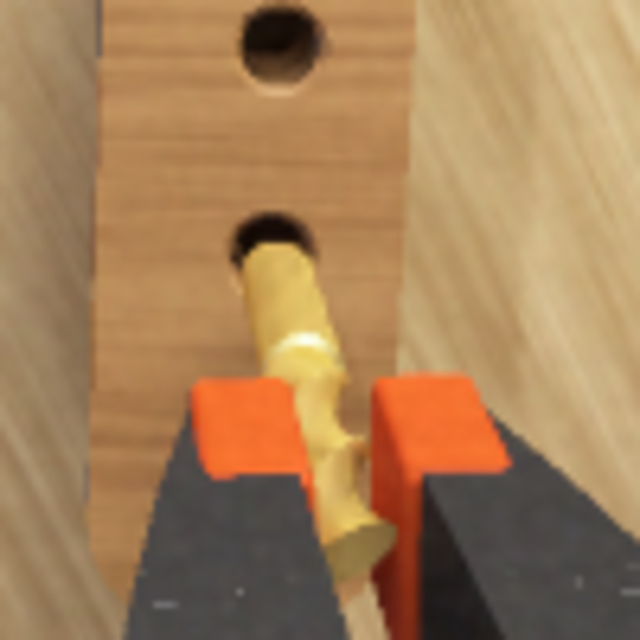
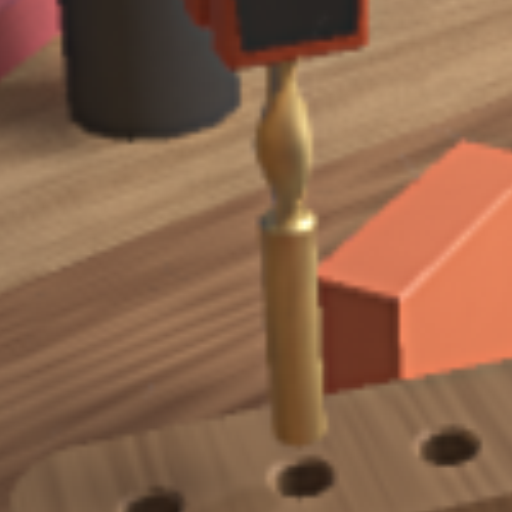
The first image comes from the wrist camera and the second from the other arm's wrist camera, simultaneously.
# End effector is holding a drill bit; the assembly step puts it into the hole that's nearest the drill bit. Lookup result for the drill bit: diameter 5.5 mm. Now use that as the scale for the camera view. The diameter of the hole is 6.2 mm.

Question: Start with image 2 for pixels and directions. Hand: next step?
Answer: It's lined up and straight, so slide it straight in.
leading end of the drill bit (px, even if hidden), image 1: x=276, y=275
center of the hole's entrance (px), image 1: x=271, y=257
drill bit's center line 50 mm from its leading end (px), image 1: x=338, y=501
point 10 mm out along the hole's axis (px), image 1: x=280, y=291
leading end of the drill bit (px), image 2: x=298, y=434
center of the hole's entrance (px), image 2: x=301, y=476
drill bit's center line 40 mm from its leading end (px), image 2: x=280, y=83
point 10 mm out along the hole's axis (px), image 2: x=296, y=399
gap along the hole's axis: 5.5 mm
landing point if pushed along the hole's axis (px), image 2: x=301, y=476
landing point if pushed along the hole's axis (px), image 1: x=271, y=257
